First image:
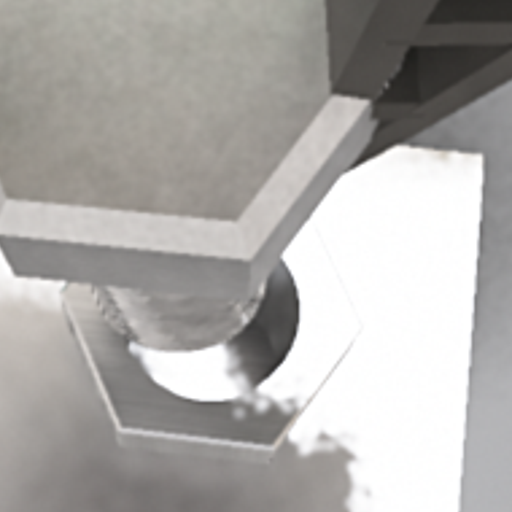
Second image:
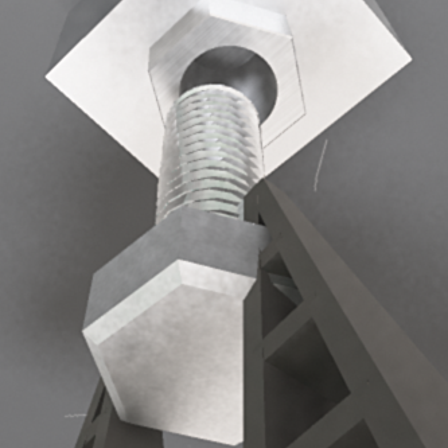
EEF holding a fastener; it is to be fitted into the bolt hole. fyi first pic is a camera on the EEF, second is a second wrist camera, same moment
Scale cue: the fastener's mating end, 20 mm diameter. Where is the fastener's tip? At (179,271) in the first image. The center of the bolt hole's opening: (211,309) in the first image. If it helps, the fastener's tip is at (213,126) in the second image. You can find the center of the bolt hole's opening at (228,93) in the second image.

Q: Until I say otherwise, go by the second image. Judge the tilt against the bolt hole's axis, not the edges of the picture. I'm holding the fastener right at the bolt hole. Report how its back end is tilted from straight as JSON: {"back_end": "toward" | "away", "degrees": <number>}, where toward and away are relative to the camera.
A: {"back_end": "away", "degrees": 2.0}
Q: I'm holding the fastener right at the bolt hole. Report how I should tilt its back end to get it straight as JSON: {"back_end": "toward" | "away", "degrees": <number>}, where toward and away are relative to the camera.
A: {"back_end": "toward", "degrees": 2.0}
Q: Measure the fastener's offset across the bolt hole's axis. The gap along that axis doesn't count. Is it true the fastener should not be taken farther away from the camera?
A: Yes
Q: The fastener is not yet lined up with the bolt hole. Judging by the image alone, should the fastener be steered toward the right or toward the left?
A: Toward the right
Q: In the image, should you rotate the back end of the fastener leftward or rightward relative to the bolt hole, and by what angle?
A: Rightward, 2.3°
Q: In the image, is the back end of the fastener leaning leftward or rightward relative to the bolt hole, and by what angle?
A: Leftward, 2.3°
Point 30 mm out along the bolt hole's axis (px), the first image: (222,242)
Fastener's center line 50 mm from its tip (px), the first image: (158,119)
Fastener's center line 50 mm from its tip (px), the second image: (211,279)
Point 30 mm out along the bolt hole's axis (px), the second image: (236,159)
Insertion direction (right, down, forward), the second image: [-0.02, -0.55, 0.83]
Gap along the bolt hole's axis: 12.1 mm
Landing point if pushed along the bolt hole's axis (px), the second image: (211,101)
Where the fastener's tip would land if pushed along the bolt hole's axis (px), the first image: (178,296)
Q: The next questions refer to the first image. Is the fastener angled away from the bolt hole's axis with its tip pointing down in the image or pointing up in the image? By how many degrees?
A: Down, 0.2°
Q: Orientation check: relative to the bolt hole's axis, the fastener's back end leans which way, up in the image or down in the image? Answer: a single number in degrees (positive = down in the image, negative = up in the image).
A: -0.2
